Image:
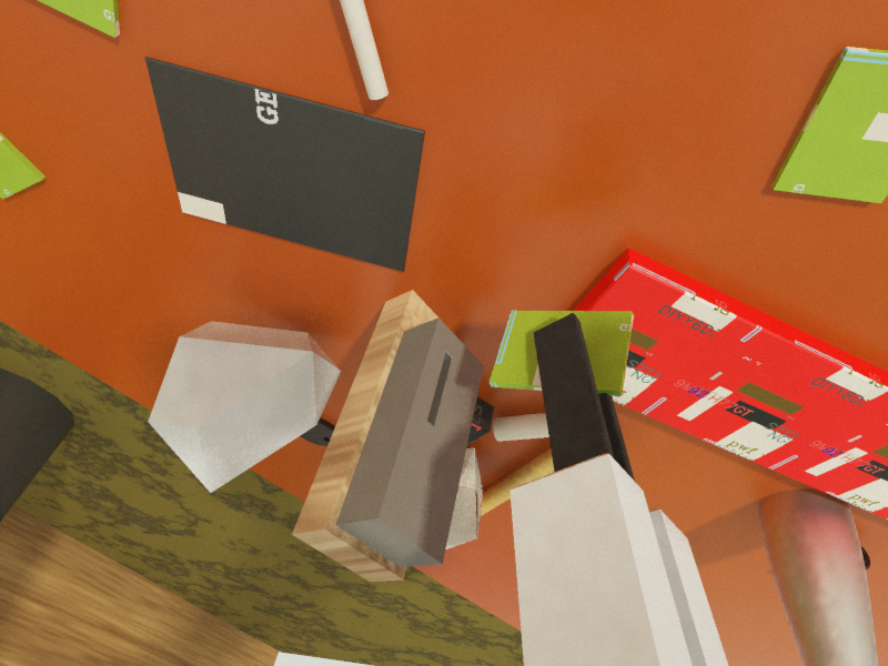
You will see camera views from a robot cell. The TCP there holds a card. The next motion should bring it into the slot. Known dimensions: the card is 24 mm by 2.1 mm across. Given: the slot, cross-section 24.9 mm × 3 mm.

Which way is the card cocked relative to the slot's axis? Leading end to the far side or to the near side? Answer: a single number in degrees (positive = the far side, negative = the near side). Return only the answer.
-7.7
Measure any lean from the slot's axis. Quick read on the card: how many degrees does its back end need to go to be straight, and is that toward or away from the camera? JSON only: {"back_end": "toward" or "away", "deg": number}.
{"back_end": "toward", "deg": 7.7}
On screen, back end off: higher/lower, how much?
Lower, 19.2°
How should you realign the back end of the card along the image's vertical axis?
Tilt it up
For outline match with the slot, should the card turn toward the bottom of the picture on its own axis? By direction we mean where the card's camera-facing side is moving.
No
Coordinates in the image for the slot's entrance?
[441, 387]
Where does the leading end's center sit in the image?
[501, 347]
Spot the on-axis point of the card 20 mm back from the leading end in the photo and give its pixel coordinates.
[577, 350]
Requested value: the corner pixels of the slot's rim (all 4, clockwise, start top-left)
[446, 351], [452, 357], [434, 426], [428, 420]
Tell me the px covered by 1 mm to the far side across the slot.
2.1
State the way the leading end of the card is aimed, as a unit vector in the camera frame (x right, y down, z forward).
[-0.90, -0.03, 0.44]
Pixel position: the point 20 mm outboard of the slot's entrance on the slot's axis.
[499, 369]
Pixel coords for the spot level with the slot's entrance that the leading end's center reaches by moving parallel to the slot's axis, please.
[436, 368]
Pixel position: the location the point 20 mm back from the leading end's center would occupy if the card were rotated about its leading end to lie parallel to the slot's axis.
[569, 324]
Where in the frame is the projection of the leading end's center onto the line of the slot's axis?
[506, 367]
